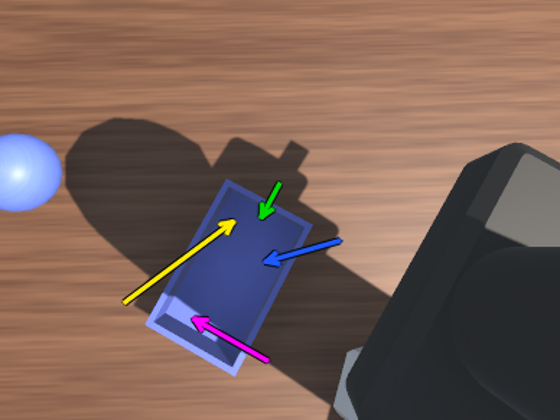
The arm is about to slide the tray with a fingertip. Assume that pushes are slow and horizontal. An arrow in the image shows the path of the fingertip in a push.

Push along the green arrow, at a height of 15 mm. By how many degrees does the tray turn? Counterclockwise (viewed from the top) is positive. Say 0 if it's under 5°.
0
